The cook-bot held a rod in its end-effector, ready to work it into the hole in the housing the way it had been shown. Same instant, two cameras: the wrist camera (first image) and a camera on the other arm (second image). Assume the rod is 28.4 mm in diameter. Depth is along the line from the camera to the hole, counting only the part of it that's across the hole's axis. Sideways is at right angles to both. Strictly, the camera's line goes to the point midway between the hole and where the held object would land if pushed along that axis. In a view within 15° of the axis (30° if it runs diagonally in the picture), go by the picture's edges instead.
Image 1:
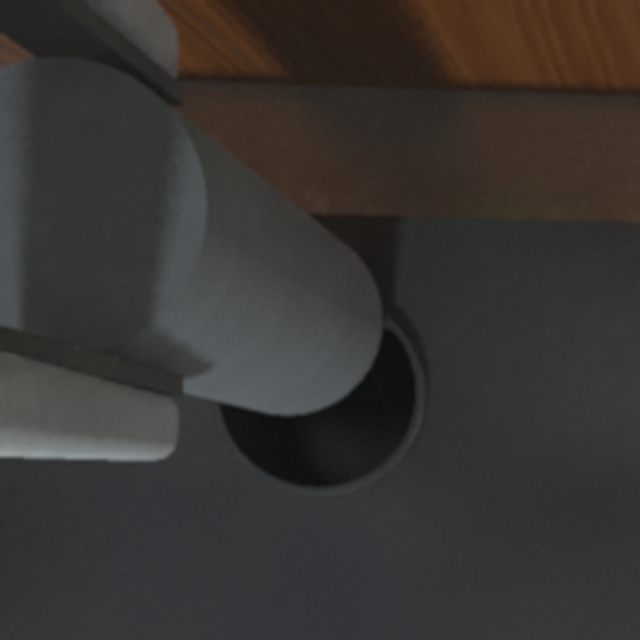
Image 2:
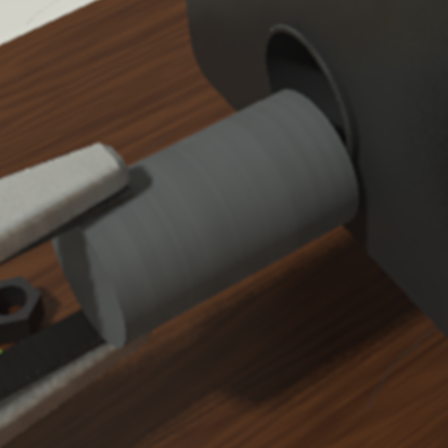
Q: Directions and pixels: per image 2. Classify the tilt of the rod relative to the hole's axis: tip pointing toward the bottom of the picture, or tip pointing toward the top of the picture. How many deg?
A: up, 3°

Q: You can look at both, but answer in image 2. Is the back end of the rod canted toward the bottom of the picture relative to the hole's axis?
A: yes
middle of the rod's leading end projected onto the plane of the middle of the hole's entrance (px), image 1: x=290, y=321
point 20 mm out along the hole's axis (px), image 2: x=215, y=140
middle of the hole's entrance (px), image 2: x=304, y=101
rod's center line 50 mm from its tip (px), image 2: x=92, y=272
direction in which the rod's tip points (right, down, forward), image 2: [0.85, -0.36, 0.39]

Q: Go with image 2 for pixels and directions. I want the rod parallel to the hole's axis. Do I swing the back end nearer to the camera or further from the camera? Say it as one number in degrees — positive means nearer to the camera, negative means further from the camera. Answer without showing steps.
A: -3

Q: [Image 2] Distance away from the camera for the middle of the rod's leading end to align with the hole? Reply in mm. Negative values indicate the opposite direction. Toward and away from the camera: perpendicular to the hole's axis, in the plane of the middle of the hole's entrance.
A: -4

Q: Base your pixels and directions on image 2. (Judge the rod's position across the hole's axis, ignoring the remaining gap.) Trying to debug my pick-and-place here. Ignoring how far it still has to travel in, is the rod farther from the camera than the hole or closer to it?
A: Farther
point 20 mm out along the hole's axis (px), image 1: x=269, y=371
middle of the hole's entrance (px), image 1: x=317, y=391
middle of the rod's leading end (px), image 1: x=287, y=319
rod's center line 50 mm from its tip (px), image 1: x=66, y=212

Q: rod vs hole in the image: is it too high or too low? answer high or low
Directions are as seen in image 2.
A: low
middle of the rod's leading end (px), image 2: x=312, y=156
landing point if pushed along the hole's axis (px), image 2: x=318, y=153
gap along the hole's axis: 1 mm
